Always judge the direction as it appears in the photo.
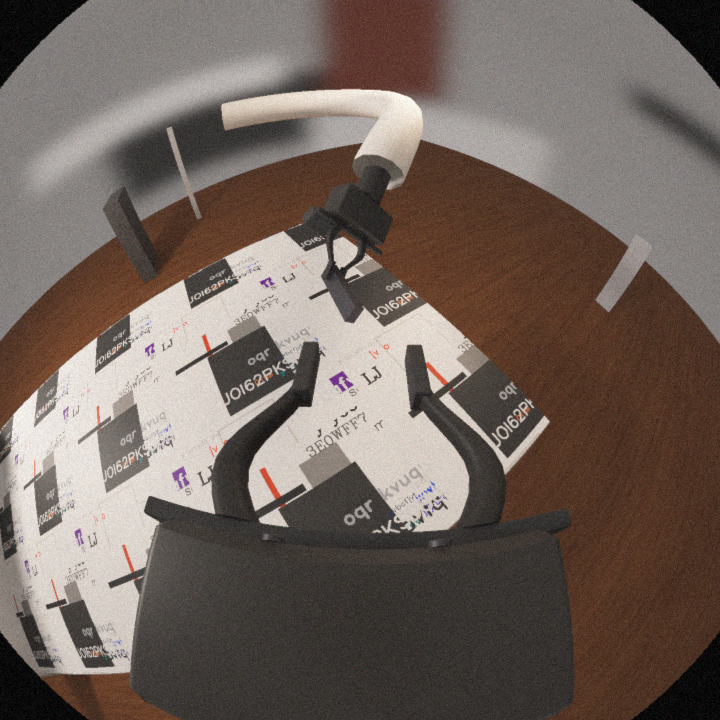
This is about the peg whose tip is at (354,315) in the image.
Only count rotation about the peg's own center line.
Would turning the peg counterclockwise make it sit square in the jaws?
No
